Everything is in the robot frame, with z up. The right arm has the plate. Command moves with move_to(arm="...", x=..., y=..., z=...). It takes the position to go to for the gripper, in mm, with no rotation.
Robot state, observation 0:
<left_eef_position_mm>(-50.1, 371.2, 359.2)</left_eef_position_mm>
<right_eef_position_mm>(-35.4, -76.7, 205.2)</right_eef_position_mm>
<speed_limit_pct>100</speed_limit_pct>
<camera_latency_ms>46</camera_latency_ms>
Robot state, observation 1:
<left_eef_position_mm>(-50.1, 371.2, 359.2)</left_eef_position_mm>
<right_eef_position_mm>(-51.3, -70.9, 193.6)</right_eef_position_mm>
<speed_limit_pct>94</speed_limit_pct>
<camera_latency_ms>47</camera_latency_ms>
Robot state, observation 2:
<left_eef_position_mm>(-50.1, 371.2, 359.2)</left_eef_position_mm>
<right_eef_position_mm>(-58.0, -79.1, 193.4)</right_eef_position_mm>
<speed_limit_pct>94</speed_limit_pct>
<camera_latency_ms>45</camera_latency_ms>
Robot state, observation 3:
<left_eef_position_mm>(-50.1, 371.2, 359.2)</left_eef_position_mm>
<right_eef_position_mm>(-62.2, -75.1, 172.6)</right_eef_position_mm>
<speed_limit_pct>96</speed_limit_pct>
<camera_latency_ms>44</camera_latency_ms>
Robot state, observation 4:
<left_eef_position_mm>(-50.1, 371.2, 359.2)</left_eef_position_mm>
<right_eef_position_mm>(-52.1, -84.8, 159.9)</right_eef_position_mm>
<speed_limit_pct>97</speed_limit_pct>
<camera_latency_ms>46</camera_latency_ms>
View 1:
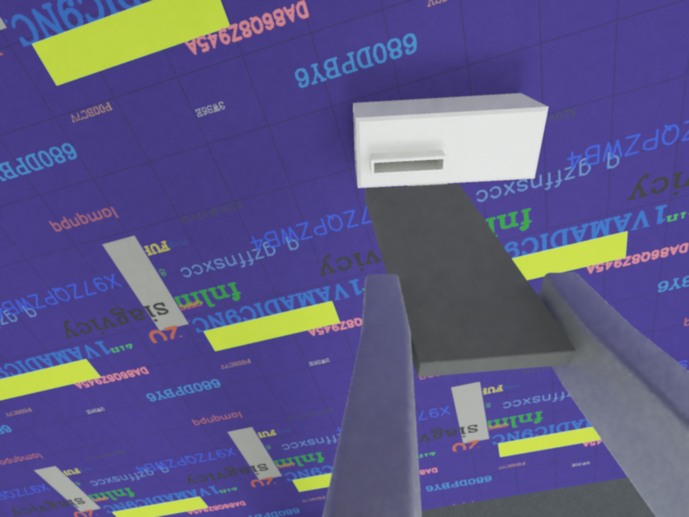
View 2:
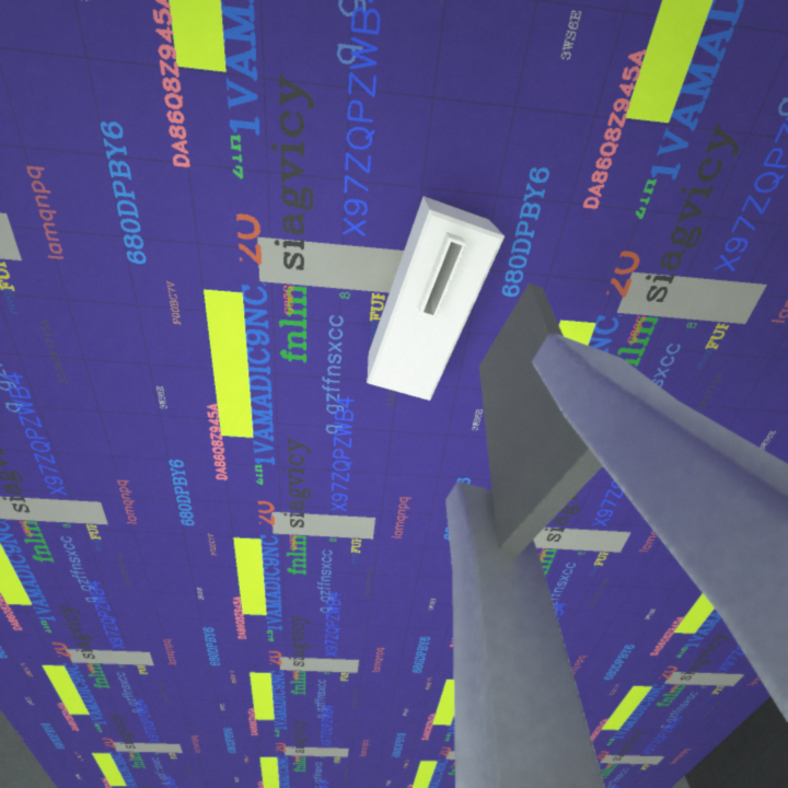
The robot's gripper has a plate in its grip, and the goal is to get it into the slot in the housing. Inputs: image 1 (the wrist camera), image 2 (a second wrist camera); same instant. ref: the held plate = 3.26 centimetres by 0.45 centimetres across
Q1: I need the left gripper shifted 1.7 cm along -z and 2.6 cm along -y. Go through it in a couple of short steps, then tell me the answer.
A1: Now at (-50.1, 371.2, 359.2)
Move by (0.0, -26.0, -17.0)
x: -50.1 + 0.0 = -50.1
y: 371.2 - 26.0 = 345.2
z: 359.2 - 17.0 = 342.2
So: move_to(arm="left", x=-50.1, y=345.2, z=342.2)
